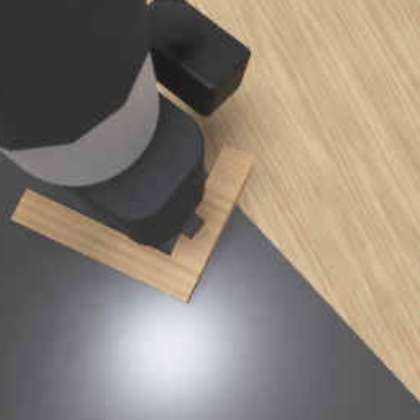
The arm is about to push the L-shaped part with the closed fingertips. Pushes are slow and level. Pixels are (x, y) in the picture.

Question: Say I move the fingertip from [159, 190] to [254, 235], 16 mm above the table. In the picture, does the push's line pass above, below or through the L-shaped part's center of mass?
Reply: Above it

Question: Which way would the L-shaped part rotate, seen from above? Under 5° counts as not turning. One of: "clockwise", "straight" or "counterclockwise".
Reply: clockwise
